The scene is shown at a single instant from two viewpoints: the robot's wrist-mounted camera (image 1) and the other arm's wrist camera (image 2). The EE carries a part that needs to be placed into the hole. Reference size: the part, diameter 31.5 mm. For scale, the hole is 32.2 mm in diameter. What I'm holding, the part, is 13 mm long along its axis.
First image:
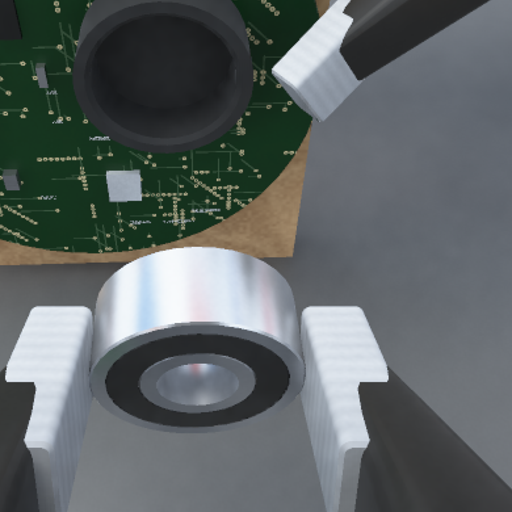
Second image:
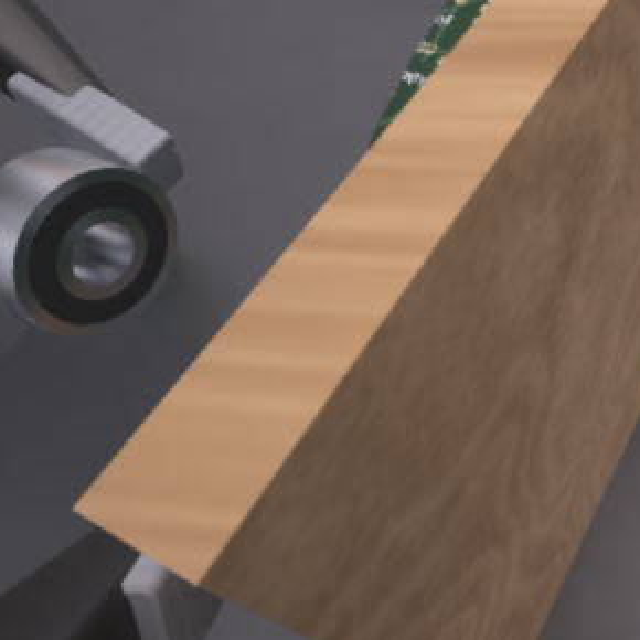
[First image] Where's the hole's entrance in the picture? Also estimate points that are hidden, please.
(163, 84)
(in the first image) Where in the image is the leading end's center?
(195, 311)
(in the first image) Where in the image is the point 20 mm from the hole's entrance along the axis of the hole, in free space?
(162, 143)
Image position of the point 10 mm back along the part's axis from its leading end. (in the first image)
(197, 367)
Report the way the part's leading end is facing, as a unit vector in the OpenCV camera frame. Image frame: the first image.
[-0.03, -0.70, 0.71]
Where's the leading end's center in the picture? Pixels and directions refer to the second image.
(104, 254)
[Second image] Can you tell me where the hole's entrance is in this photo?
(380, 332)
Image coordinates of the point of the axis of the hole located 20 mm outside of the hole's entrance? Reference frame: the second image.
(277, 289)
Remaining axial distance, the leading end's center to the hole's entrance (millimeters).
57.3 mm
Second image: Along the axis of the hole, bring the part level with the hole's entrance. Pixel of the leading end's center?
(367, 373)
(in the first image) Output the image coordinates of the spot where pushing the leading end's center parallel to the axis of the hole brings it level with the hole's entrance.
(188, 98)
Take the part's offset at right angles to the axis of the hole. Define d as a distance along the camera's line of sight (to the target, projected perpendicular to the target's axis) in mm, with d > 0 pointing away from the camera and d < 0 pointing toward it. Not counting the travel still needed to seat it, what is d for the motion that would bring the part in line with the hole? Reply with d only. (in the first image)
-3.7
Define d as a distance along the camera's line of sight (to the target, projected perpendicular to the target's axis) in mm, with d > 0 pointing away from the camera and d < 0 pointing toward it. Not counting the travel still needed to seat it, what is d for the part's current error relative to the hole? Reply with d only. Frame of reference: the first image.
3.7
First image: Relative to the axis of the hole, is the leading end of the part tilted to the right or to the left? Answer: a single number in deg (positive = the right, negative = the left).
0
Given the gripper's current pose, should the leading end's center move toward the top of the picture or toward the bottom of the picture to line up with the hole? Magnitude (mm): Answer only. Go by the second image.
up, 6.3 mm
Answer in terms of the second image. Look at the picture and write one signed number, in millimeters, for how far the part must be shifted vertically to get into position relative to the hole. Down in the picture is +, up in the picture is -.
-6.3 mm
